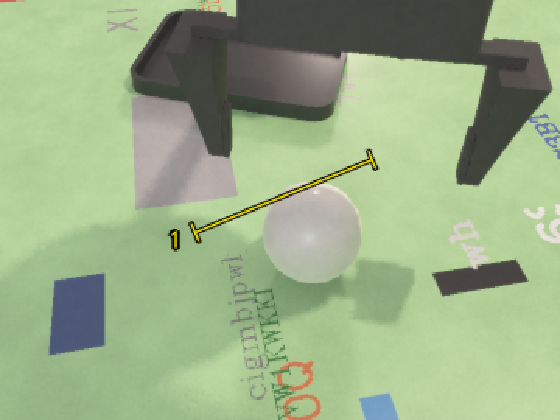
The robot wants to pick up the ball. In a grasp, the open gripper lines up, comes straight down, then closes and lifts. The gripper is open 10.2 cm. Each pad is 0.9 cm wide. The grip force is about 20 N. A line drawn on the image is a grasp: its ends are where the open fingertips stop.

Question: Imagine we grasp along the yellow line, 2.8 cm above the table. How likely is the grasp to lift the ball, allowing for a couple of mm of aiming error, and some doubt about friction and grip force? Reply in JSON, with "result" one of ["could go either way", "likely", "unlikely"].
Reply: {"result": "unlikely"}
